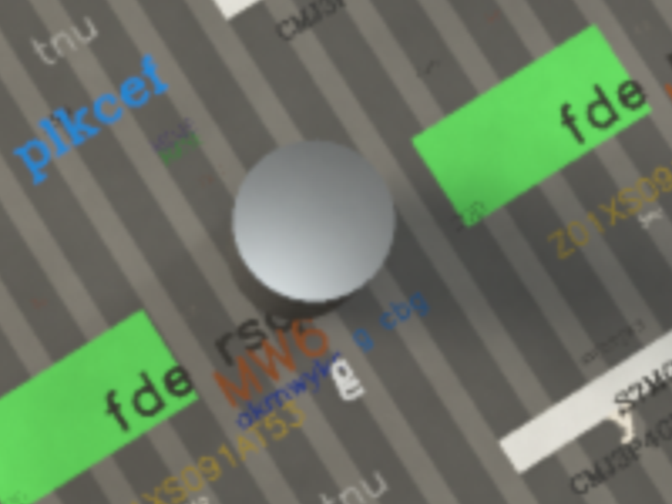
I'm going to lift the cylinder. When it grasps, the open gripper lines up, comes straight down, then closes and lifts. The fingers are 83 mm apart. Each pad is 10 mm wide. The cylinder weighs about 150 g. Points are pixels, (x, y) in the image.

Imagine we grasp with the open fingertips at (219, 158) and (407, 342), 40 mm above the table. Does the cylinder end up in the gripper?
Yes.
